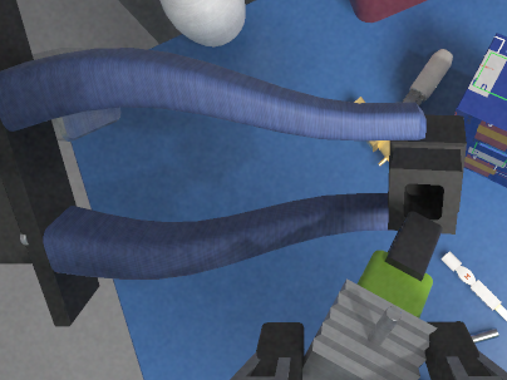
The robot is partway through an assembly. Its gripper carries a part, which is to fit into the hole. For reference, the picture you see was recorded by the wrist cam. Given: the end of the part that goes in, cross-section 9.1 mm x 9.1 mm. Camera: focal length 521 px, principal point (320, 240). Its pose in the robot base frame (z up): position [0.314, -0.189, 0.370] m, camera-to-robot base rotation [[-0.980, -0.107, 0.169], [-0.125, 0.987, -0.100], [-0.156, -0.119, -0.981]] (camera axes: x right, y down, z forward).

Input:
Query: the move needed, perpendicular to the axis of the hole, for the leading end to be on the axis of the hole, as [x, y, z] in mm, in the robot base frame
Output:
[-0.1, -3.5, 2.5]
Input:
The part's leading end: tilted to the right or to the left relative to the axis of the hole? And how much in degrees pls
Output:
13 degrees right
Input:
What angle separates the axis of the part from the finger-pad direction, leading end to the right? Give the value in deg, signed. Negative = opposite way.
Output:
23
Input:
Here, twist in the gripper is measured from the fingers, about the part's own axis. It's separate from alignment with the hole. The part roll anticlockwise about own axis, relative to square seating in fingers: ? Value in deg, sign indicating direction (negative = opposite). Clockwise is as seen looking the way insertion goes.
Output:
-18
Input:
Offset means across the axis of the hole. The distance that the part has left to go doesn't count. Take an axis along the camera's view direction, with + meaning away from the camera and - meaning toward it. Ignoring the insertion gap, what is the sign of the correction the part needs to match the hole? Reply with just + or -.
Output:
-
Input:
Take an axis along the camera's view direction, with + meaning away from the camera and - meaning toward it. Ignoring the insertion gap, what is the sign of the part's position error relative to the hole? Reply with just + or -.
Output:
+
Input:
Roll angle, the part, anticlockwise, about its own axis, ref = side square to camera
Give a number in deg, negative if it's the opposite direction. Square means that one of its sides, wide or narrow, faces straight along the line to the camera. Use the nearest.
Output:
-6
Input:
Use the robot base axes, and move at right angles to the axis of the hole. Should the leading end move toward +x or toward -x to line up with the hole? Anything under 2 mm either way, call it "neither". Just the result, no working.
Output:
neither
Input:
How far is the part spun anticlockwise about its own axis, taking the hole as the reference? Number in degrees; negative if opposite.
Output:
-23
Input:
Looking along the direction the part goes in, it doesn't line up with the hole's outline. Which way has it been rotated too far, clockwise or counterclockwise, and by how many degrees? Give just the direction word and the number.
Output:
clockwise 23
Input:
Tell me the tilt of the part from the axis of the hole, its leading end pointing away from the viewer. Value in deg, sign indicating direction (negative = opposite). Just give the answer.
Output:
-12
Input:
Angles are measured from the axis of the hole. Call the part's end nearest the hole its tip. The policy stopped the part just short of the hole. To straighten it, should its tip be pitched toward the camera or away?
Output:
Its tip should be pitched away from the camera.
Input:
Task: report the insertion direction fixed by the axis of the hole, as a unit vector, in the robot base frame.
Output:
[0.00, -0.59, -0.81]
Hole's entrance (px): (423, 202)
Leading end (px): (420, 229)
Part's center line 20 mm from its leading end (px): (395, 285)
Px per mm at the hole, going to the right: 4.0
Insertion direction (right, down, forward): [0.20, -0.49, 0.85]
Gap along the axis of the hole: 6.9 mm
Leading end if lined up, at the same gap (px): (422, 214)
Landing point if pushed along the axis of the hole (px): (421, 217)
